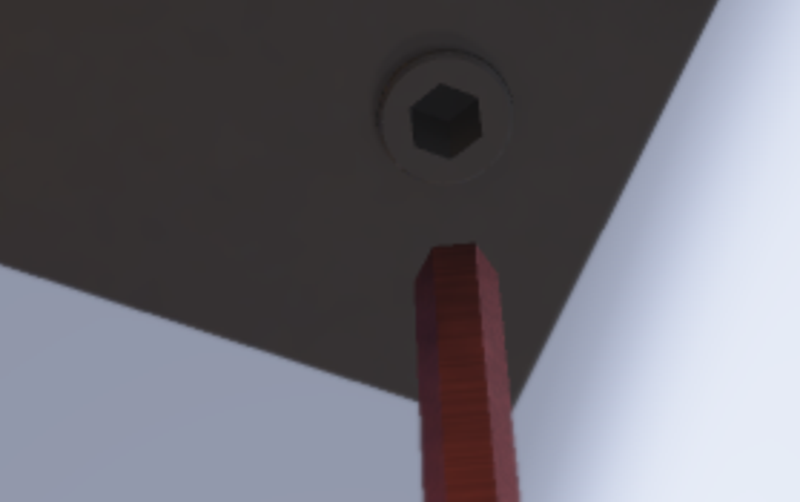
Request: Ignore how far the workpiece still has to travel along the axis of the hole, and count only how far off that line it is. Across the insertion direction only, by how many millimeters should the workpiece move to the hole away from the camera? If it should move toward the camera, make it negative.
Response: +0.9 mm

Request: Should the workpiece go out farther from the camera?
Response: Yes

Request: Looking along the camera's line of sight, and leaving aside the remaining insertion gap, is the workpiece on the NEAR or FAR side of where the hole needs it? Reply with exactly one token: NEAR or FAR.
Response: NEAR
